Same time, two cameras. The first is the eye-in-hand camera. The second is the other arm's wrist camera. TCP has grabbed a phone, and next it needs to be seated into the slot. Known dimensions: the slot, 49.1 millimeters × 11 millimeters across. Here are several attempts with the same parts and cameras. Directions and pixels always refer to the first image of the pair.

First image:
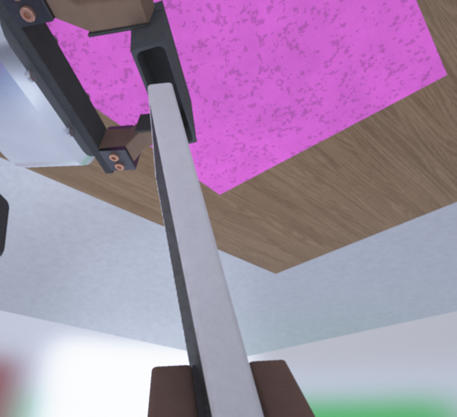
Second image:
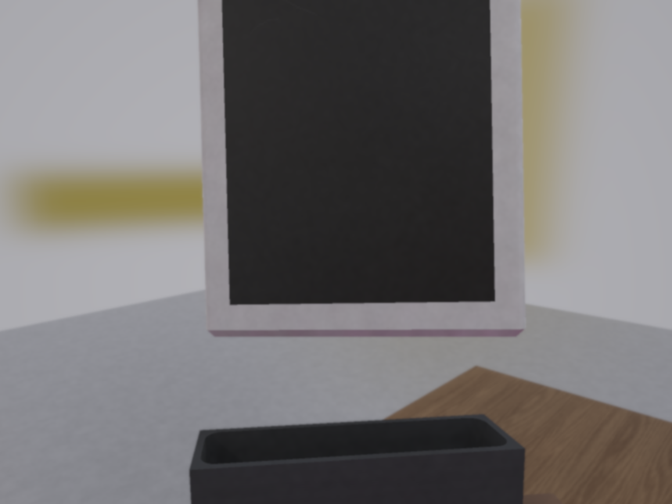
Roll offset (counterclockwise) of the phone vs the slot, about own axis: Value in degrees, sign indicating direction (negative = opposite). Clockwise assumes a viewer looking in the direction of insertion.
-15
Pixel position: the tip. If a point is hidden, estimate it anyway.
(162, 134)
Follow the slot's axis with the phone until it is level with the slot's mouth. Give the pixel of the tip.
(160, 104)
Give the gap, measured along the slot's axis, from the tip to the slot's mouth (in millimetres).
18 mm

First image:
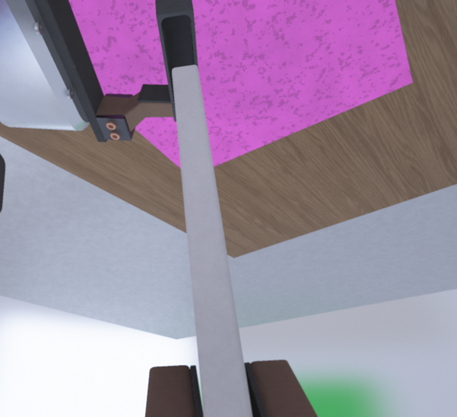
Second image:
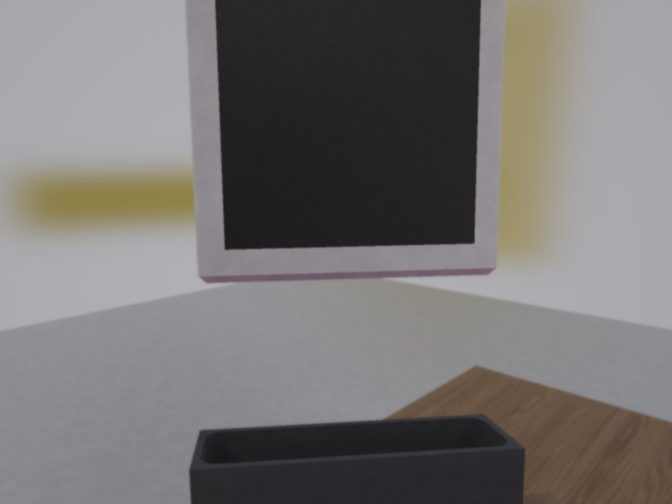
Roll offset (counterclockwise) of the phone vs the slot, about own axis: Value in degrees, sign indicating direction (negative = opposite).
0
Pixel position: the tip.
(190, 118)
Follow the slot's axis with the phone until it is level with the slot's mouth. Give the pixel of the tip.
(185, 72)
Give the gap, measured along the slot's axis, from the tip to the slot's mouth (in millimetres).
27 mm

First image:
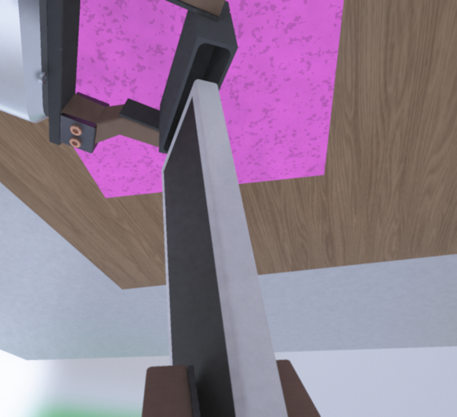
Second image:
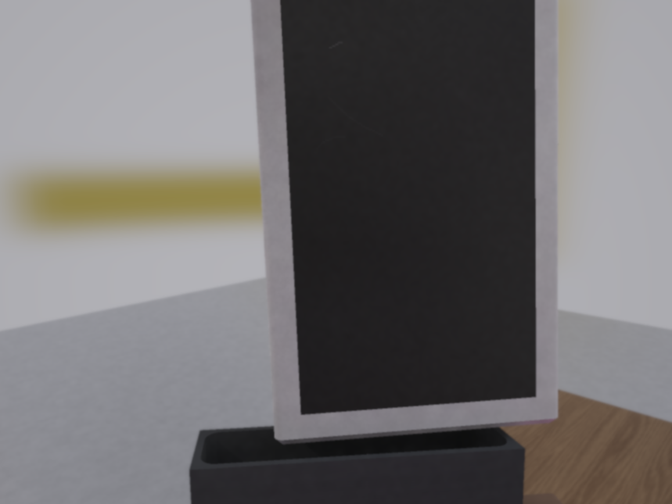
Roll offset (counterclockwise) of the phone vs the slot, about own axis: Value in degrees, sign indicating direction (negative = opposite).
-1
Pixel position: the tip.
(186, 130)
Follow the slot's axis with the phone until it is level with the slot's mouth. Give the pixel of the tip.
(185, 128)
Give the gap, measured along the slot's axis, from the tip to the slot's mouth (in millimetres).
1 mm

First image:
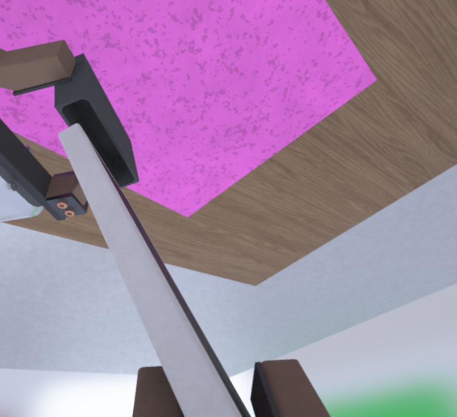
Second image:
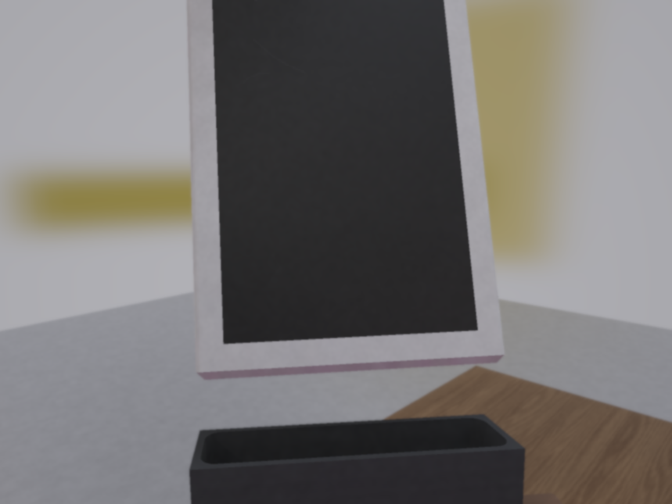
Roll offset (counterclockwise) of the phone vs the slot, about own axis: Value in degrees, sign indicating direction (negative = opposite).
-1
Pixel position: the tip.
(96, 170)
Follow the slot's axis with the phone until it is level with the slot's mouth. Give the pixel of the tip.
(94, 150)
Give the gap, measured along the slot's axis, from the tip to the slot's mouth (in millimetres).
13 mm

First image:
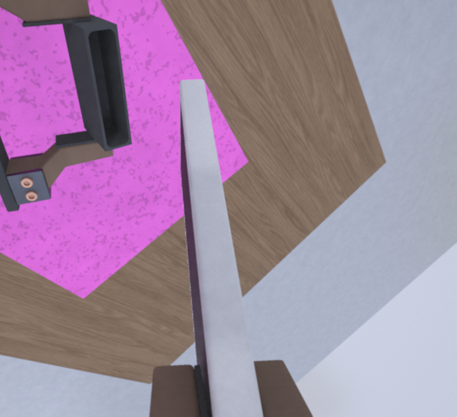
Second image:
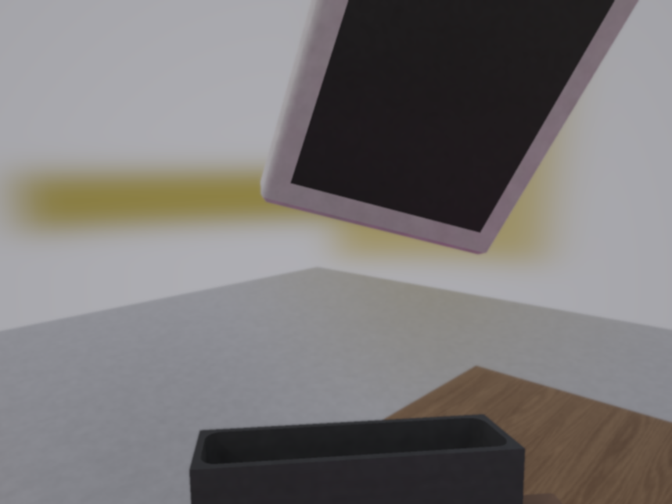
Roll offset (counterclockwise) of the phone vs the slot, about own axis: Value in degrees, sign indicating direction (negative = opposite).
3
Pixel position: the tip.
(190, 130)
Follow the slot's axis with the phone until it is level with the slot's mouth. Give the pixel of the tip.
(150, 103)
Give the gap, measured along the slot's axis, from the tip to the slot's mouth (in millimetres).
35 mm
